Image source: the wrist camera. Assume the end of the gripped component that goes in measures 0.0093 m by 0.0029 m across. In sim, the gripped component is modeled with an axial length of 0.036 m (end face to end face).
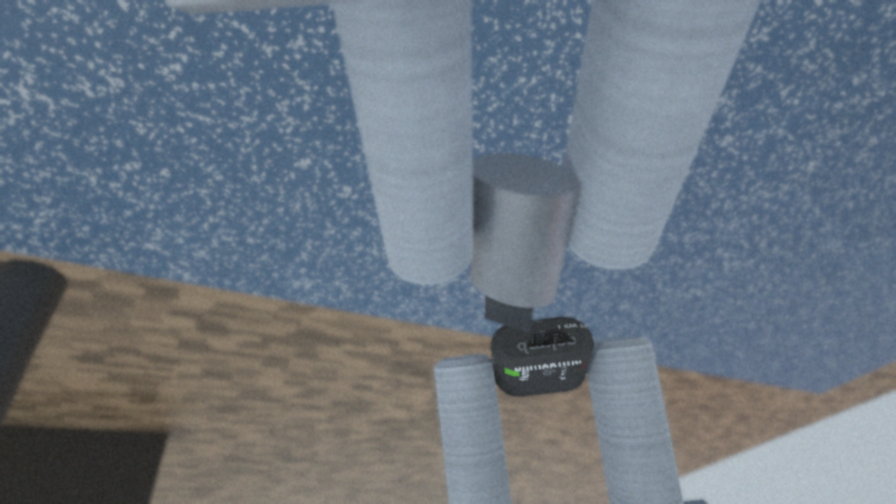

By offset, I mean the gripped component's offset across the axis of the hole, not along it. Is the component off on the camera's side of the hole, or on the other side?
the camera's side

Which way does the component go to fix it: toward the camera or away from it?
Away from the camera, 1.8 mm.

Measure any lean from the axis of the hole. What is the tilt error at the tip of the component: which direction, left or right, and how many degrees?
Left, 4°

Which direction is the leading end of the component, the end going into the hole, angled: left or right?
left

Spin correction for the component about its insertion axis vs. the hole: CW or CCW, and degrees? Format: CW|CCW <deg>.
CCW 27

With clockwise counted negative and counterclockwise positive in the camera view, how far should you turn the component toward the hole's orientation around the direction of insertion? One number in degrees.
+27°

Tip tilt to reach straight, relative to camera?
4° away from the camera.

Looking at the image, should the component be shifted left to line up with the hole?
No

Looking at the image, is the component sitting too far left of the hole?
Yes

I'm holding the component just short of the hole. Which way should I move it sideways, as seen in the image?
Right.
